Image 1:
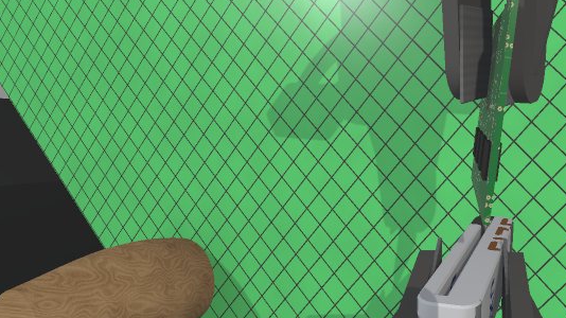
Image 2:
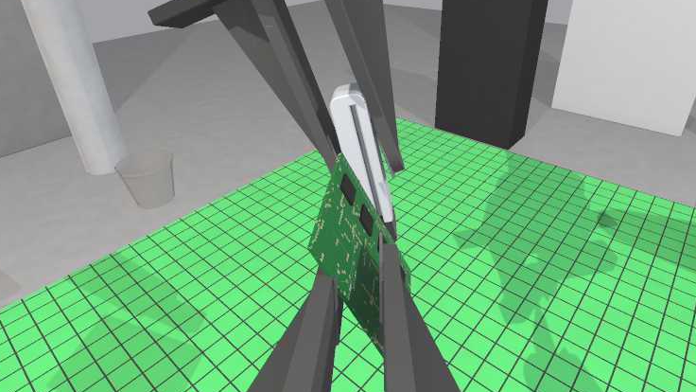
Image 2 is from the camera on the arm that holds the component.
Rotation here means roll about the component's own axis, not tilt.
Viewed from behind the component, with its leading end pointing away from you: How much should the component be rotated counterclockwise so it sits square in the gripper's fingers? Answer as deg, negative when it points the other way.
-26
